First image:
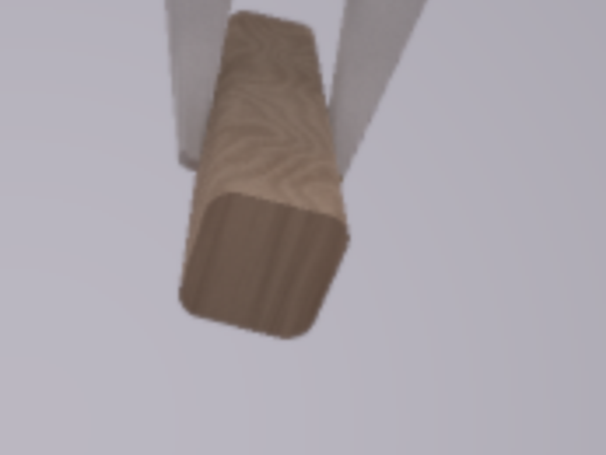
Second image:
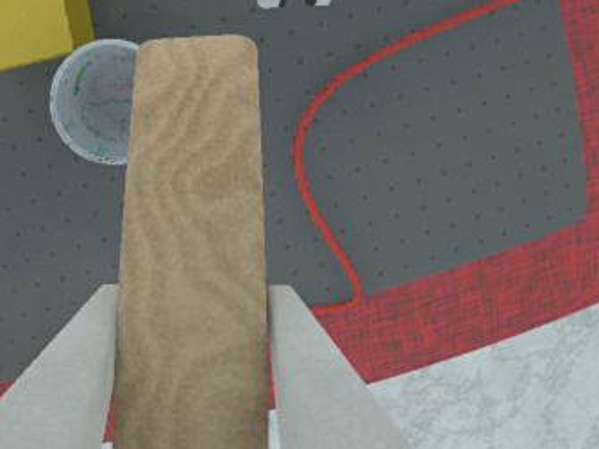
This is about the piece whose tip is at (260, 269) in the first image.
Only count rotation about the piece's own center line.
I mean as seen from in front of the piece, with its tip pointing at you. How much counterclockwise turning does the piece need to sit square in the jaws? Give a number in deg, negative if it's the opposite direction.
5
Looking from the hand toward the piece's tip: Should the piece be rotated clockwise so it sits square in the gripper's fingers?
Yes
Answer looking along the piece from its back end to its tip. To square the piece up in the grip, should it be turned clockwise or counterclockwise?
Clockwise
